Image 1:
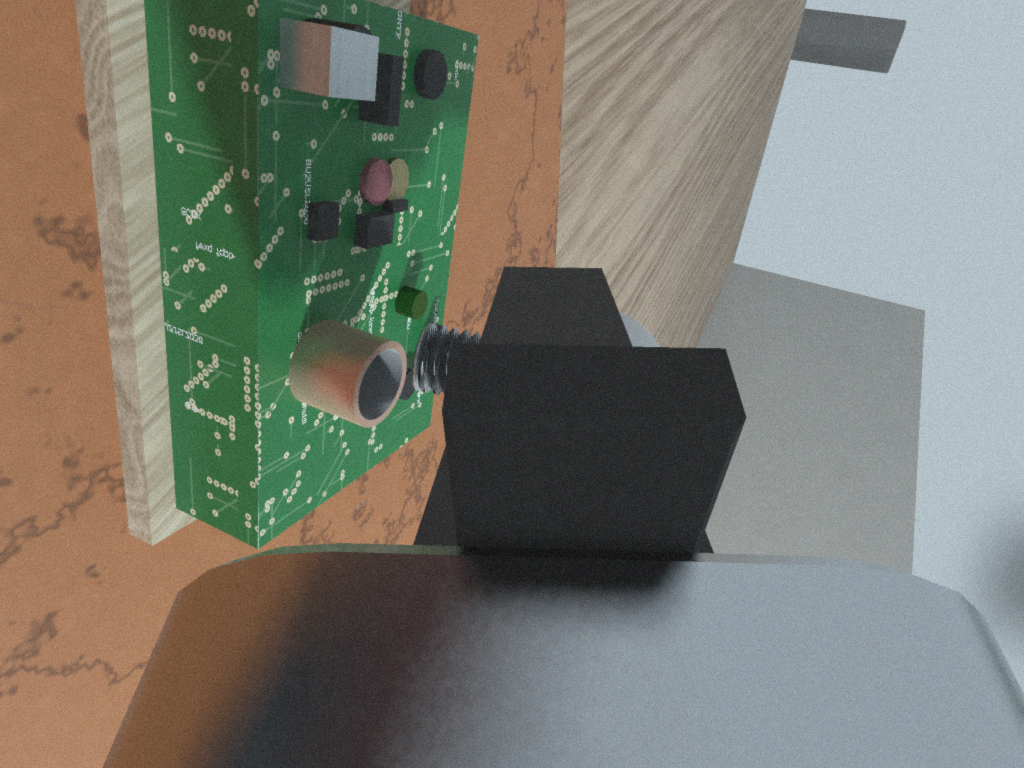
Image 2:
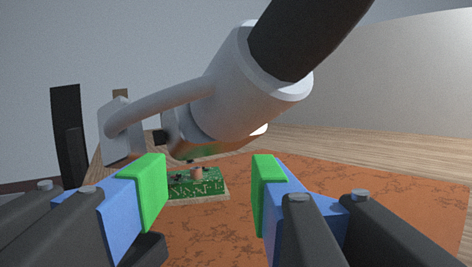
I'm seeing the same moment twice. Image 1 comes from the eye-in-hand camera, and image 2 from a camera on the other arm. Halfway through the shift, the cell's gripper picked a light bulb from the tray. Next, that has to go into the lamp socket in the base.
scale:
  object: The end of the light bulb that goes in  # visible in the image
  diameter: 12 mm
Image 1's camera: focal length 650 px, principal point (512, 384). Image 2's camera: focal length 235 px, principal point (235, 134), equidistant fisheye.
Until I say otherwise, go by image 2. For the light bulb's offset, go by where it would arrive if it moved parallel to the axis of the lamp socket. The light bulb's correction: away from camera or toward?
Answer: Toward the camera.
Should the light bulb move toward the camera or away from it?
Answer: toward
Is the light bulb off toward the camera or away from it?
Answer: away
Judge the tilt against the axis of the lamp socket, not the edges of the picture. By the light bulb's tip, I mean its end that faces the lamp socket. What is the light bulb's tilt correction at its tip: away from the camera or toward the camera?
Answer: The tip needs 16° away from the camera.
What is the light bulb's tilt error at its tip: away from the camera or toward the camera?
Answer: The tip is off by 16° toward the camera.
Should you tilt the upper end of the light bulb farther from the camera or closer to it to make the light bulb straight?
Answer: closer
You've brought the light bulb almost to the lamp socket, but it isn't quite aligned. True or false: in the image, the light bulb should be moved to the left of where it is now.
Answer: False
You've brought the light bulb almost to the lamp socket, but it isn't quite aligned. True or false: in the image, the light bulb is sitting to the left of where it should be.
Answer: True
